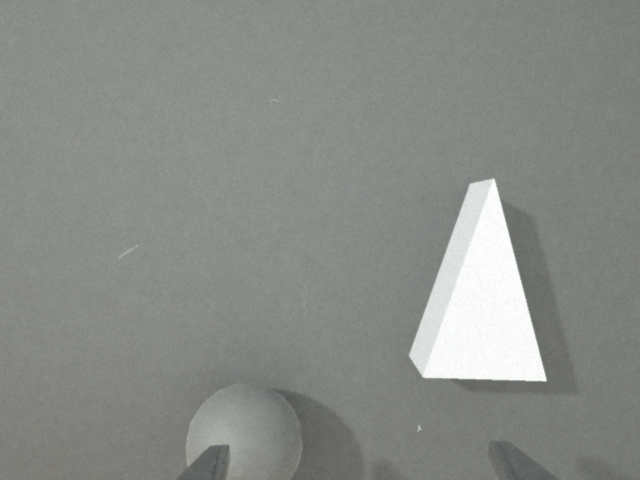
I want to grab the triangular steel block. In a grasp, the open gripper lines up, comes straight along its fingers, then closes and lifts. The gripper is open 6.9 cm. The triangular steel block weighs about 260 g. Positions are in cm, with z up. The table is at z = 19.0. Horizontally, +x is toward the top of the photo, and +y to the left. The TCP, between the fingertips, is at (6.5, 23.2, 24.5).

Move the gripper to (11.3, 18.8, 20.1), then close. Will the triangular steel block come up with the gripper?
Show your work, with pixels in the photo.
Open fingertips: (377, 260) and (574, 257)
Their height above the table: 1.1 cm
Way in: clear.
The fingers overlap it by 1.6 cm from their tips.
Width at the pads: 1.9 cm
Once gripped, the pads press on it about 20° from head-on.
Weight: about 260 g
Center of mass: (475, 306)
The pads can hold that.
Answer: Yes.

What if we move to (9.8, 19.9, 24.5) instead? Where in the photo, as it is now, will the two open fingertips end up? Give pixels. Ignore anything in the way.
(356, 331) and (615, 327)

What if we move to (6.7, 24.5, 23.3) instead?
(191, 425) and (428, 422)
